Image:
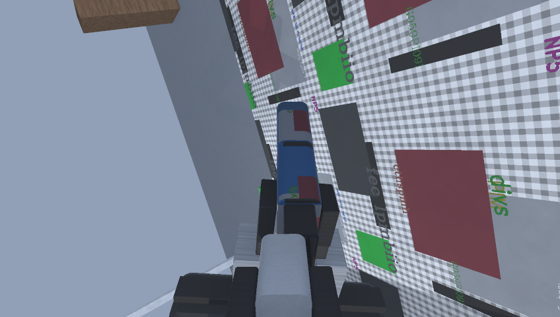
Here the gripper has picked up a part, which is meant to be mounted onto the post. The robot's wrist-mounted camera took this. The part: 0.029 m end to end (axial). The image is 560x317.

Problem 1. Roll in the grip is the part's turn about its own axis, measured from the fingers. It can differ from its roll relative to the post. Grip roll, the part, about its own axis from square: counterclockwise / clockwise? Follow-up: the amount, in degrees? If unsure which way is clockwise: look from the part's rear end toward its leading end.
0°

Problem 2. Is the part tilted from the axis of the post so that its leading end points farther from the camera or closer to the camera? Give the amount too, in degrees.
18° farther

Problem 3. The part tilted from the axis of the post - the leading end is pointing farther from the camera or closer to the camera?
farther

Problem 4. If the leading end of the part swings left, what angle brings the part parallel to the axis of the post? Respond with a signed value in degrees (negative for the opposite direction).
0

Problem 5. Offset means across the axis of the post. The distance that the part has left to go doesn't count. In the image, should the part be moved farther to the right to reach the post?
Yes

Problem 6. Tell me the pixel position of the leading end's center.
(283, 264)

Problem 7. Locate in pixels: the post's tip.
(299, 253)

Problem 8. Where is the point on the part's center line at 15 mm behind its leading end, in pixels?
(283, 293)

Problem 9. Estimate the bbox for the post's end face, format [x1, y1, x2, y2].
[282, 234, 319, 269]

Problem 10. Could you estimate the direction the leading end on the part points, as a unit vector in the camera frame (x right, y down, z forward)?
[0.01, -0.40, 0.92]

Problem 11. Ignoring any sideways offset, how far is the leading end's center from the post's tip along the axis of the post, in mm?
5.3 mm

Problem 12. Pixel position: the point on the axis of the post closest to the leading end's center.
(300, 264)

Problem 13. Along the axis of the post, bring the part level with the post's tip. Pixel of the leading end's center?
(283, 252)

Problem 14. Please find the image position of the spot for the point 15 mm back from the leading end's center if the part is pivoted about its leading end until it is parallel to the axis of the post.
(284, 301)
